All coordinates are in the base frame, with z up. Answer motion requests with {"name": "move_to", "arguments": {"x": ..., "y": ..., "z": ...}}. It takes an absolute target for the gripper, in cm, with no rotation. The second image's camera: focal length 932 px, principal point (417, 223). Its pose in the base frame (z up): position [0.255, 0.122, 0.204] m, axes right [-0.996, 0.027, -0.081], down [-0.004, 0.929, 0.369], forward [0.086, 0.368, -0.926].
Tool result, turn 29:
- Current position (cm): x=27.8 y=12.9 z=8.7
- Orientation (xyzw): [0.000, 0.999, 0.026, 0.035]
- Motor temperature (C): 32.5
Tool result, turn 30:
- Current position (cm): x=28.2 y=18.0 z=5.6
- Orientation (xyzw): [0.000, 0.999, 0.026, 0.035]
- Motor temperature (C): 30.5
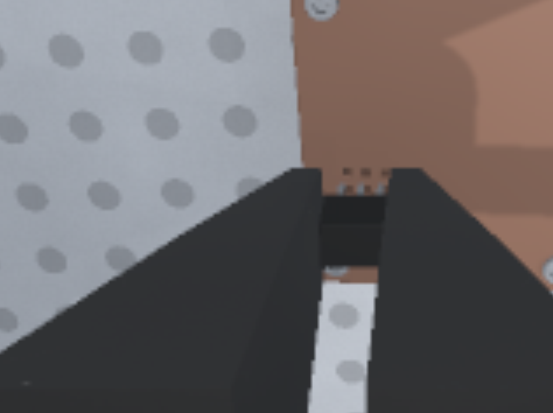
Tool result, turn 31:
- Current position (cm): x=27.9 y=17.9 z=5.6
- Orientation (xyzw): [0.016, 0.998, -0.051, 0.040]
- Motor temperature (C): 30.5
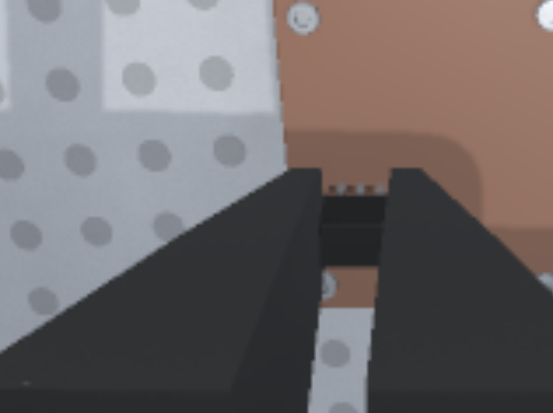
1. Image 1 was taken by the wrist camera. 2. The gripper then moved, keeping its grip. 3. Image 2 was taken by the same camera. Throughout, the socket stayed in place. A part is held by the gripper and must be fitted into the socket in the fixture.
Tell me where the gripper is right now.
x=27.9 y=17.9 z=5.6
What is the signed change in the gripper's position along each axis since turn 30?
x=-0.3 y=-0.1 z=0.0
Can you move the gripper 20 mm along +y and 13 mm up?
{"name": "move_to", "arguments": {"x": 27.9, "y": 19.9, "z": 6.9}}
